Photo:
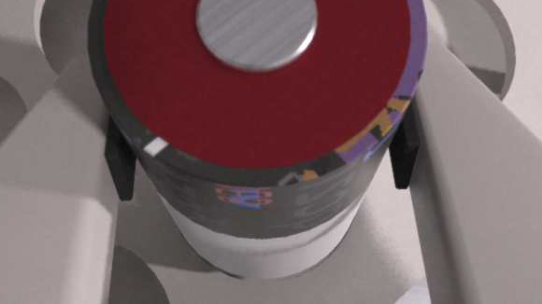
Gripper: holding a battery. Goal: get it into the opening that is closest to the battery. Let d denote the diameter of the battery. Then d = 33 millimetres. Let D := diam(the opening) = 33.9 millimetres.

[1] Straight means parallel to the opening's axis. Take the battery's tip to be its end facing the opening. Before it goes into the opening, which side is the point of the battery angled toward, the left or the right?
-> It's angled toward the right.
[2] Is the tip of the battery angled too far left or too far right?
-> Too far right
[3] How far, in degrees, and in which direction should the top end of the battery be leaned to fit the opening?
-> 5° to the right
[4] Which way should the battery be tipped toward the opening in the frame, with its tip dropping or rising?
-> rising
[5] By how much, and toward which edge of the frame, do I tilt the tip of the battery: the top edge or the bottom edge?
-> 6° toward the top edge
